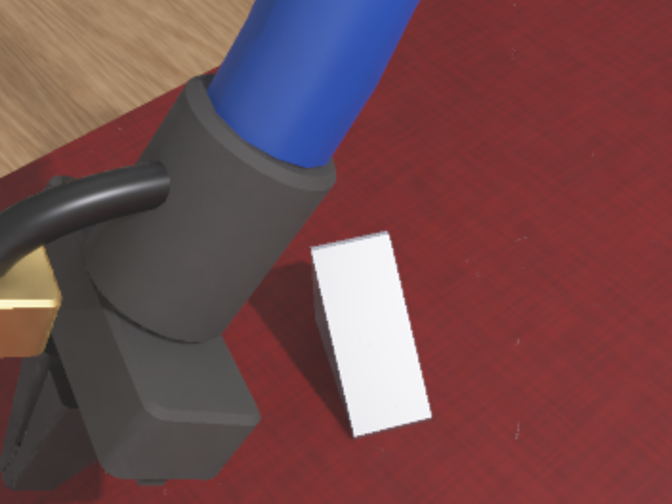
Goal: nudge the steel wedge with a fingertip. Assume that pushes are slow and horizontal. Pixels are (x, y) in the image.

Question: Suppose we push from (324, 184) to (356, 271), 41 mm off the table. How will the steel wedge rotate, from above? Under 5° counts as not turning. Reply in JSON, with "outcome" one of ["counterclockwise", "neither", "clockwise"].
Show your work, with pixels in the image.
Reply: In the image, it goes mostly down.
The center of mass is at (364, 327). Projected to the push's height, it's at (364, 291).
The push's line passes through the center of mass.
Pushing down, through the center of mass, slides it with almost no turn.
Answer: {"outcome": "neither"}
